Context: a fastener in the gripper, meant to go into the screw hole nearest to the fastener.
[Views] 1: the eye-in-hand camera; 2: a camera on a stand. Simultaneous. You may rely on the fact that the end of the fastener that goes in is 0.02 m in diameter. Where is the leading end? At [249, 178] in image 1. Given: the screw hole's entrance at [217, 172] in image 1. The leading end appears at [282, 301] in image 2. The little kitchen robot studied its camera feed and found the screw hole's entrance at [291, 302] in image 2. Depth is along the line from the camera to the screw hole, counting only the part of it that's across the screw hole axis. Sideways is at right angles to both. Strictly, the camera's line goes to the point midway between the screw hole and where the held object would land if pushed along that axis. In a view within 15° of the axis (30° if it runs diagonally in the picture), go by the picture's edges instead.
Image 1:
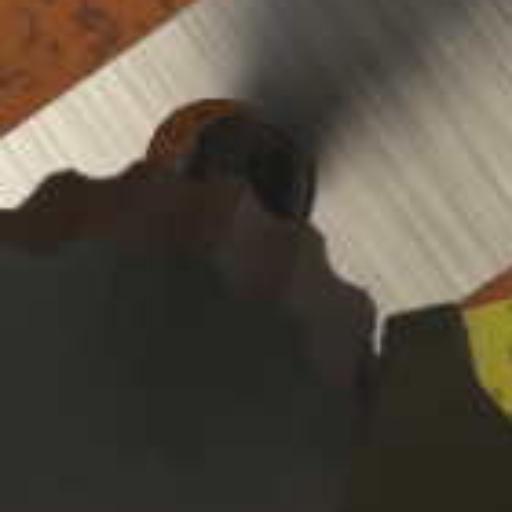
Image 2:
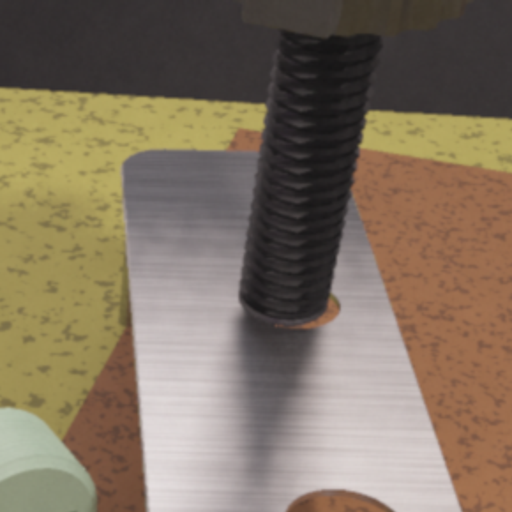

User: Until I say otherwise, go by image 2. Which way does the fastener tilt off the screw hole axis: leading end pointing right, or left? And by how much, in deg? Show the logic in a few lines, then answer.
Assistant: Leading end at [282, 301]
50 mm back along its center line: [321, 84]
If it were straight, that would be at [318, 76]
The difference has a component of 3.7 px right
At about 5.27 px/mm, that's 3.7 / 5.27 = 0.7 mm
Its back end leans asin(0.7 / 50) = 1° that way, so its leading end points left
So: Left, 1 deg

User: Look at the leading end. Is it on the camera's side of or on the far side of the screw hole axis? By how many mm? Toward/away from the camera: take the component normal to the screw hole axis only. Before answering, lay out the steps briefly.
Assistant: Image 2: leading end at [282, 301], screw hole at [291, 302]
Image 1: leading end at [249, 178], screw hole at [217, 172]
Let g be the gap along the axis, d the offset away from image 2's camera, and s the offset to the right in image 2
s ≈ -1.9 mm
In image 2 it looks -0.1 mm out along the axis: 0.87 g + 0.5 d = -0.1
In image 1 it looks 4.2 mm across the axis (right is positive): -0.57 d - 0.82 s = 4.2
Solving: g = 2.5 mm, d = -4.6 mm
So: Camera's side, 4.6 mm

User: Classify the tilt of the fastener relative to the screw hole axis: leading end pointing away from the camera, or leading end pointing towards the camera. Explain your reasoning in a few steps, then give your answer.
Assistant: If it were straight, the fastener would be seen about 60° from end-on
It's seen about 56° from end-on
Its back end leans 60 - 56 = 4° towards the camera, so its leading end points away from the camera
So: Away
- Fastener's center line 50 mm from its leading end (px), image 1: [181, 327]
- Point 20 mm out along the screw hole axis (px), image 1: [183, 226]
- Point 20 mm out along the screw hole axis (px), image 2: [304, 219]
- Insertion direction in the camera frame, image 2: [-0.02, 0.77, 0.64]
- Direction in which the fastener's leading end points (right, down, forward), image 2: [-0.02, 0.73, 0.69]
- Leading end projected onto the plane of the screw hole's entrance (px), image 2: [280, 312]
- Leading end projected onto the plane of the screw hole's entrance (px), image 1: [252, 171]

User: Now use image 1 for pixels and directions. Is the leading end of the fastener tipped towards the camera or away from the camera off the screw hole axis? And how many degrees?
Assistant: Away, 3 deg

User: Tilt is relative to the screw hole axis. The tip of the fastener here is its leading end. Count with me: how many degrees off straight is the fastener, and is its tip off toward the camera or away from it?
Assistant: 3 degrees, away from the camera.
